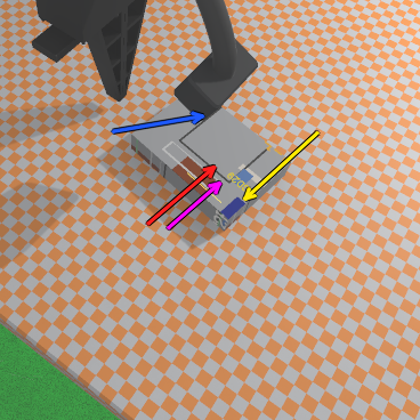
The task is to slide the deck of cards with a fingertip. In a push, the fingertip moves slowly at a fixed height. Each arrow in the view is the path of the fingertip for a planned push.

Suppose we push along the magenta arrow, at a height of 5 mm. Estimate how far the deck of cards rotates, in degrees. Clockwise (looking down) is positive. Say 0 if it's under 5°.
-22
